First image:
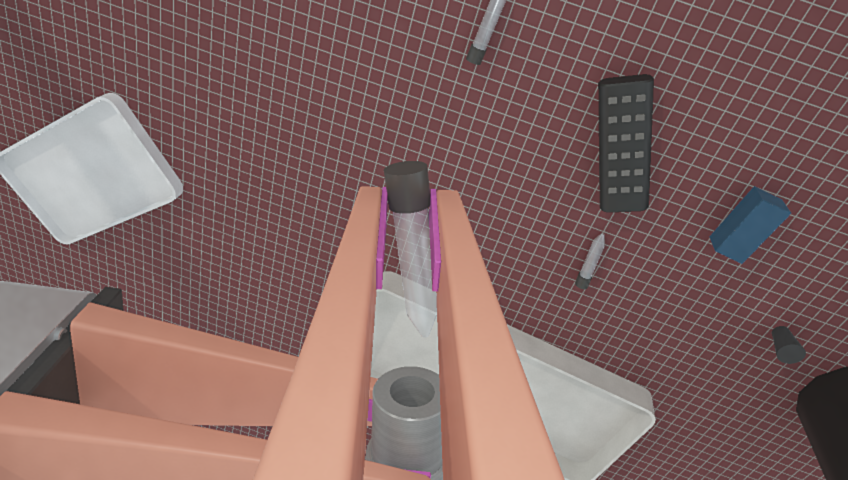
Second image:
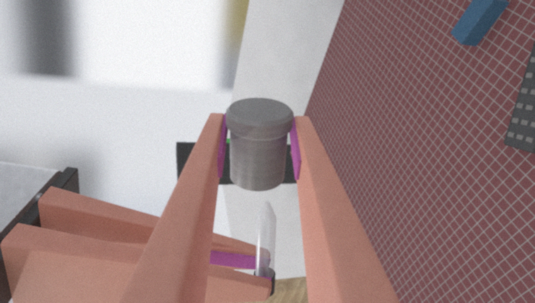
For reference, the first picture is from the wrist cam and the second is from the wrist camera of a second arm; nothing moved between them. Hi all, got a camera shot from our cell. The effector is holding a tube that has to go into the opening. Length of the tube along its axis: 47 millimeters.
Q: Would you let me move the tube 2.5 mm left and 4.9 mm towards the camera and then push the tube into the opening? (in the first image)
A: No. Swing the tube's rear end 9° right, pivoting on its tip. Then make that move, and slide it straight in.
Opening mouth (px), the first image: (412, 390)
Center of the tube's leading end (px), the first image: (425, 335)
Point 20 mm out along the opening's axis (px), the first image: (415, 330)
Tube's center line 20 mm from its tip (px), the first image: (417, 269)
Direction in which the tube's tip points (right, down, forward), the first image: [0.10, 0.90, 0.43]
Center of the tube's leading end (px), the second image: (267, 202)
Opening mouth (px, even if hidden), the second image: (257, 176)
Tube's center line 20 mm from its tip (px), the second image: (265, 241)
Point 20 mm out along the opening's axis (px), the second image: (255, 215)
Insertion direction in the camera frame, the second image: [0.05, -0.87, -0.49]
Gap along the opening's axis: 15.1 mm
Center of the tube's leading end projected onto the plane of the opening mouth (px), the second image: (268, 172)
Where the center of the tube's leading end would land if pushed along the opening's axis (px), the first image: (422, 379)
